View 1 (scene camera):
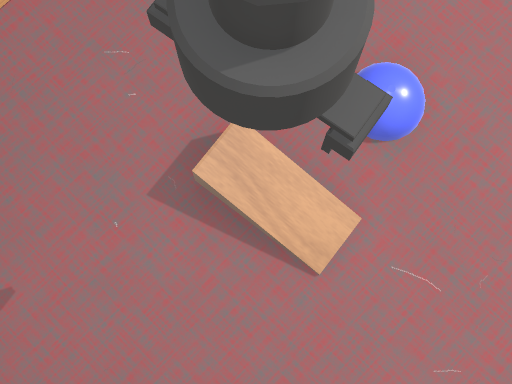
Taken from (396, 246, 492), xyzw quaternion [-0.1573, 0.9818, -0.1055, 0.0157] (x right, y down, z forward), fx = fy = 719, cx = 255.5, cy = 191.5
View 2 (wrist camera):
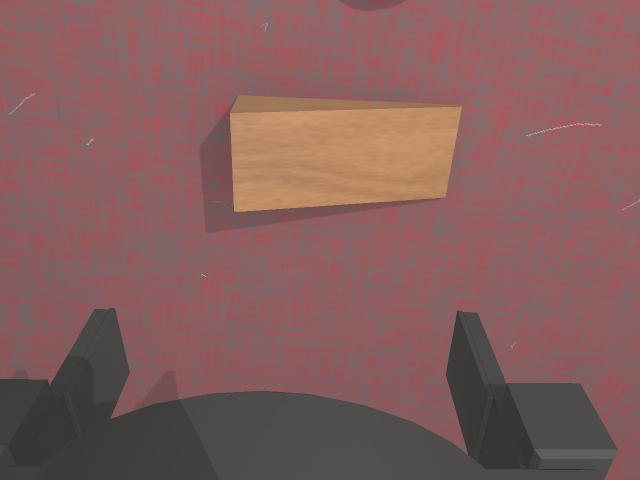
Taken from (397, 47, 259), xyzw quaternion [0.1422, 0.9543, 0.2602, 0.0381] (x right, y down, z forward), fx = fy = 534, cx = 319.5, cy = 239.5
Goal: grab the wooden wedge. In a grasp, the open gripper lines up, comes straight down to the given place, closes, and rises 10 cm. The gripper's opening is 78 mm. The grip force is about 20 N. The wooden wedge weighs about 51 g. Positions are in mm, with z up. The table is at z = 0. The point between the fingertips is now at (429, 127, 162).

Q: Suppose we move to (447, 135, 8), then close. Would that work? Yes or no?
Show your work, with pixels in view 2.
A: Open fingertips: (197, 154) and (353, 156)
Their height above the table: 8 mm
Way in: a finger hits the wooden wedge at (356, 142).
Answer: No

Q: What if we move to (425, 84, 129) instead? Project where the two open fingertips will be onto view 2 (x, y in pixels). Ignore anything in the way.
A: (97, 126) and (409, 130)

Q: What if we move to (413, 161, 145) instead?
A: (246, 375) and (514, 377)

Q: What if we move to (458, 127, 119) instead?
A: (81, 271) and (330, 273)

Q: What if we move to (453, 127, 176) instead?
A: (3, 409) and (356, 411)

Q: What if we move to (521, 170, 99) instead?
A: (16, 367) and (210, 368)

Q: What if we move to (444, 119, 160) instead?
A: (53, 325) and (380, 328)
